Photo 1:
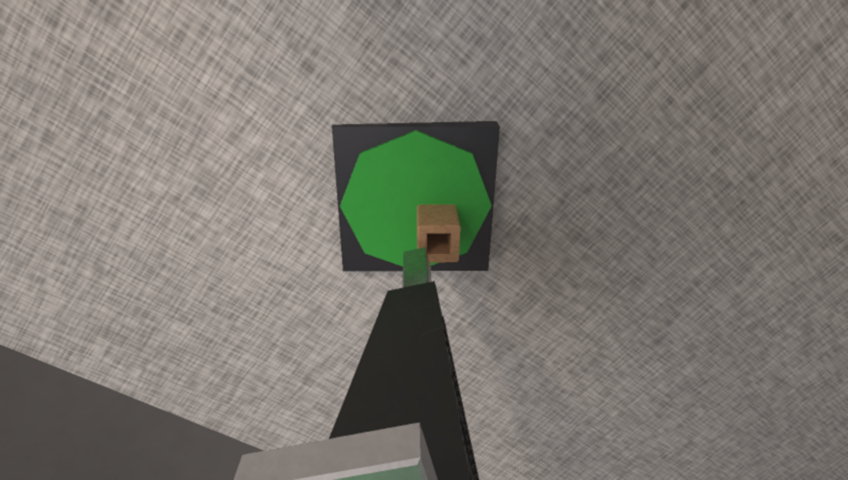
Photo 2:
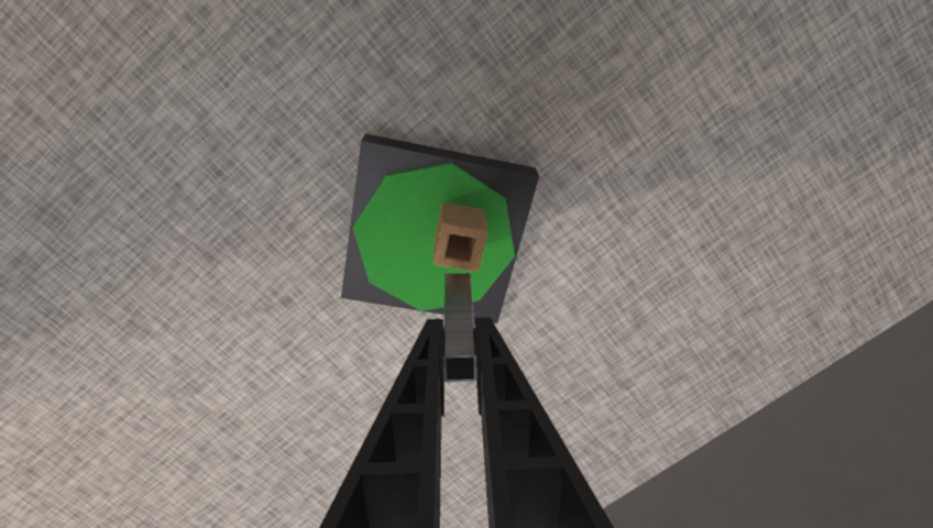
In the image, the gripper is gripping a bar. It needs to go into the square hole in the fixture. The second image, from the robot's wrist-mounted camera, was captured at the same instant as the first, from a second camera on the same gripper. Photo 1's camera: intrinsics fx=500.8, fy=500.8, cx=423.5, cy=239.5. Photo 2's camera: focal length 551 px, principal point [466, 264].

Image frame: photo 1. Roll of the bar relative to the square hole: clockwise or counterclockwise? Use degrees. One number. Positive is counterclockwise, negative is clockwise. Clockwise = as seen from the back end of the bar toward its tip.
+13
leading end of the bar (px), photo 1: [417, 259]
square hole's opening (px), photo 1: [438, 244]
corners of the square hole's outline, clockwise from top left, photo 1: [427, 234], [450, 234], [450, 254], [426, 254]
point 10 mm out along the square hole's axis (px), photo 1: [440, 255]
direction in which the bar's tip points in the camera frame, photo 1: [-0.03, -0.46, 0.89]
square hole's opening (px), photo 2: [460, 248]
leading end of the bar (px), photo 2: [457, 284]
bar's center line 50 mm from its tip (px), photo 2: [460, 364]
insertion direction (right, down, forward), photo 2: [-0.04, -0.46, 0.89]
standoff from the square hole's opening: 11.9 mm
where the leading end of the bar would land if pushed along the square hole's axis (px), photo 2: [457, 270]
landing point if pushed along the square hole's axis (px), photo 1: [416, 246]
